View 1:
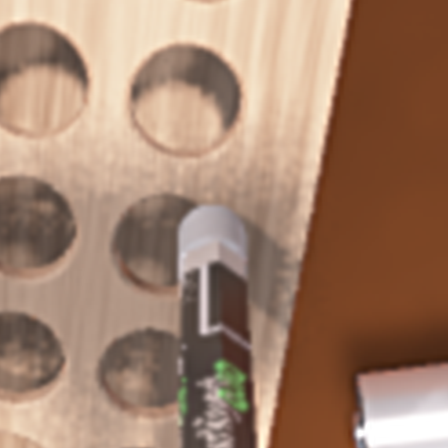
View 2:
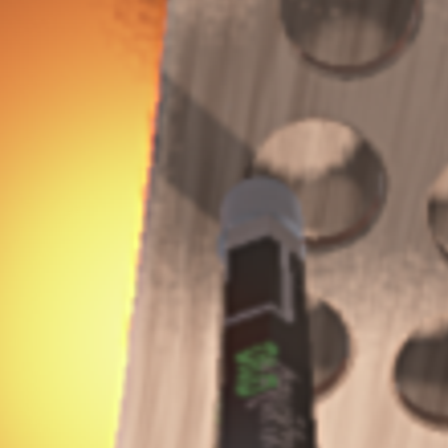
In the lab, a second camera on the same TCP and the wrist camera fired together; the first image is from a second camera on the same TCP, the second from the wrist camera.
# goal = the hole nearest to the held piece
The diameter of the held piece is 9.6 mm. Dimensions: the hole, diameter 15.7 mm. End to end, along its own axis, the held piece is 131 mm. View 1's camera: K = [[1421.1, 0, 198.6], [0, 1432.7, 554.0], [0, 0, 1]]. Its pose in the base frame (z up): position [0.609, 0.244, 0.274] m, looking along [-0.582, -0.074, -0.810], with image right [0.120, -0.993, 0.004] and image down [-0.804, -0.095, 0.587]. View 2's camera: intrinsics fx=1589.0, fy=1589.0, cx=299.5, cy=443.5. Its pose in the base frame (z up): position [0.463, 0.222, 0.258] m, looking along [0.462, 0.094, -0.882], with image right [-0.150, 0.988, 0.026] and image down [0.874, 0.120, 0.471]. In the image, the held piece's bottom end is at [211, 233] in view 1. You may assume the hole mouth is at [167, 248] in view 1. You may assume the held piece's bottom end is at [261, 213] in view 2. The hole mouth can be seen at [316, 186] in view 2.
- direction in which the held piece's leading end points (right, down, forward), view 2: [-0.03, -0.47, 0.88]
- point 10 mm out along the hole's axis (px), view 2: [319, 216]
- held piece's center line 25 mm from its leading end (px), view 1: [213, 312]
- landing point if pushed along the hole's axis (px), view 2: [260, 209]
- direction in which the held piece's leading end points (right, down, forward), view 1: [0.00, -0.59, 0.81]

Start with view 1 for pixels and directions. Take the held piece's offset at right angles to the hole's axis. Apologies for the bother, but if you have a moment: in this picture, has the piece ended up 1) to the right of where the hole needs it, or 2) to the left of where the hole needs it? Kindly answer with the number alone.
1

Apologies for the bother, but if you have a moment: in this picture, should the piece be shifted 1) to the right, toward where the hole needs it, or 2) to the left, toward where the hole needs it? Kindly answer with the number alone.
2
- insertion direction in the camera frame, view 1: [0.00, -0.59, 0.81]
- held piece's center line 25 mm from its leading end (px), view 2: [262, 296]
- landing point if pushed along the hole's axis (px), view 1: [211, 229]

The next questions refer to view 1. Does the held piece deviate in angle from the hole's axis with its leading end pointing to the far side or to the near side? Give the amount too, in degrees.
0 degrees

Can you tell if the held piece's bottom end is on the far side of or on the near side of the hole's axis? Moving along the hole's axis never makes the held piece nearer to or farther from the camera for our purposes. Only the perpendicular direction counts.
near side

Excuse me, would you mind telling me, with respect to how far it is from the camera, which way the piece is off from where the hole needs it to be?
Too near the camera
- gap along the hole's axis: 0.14 cm
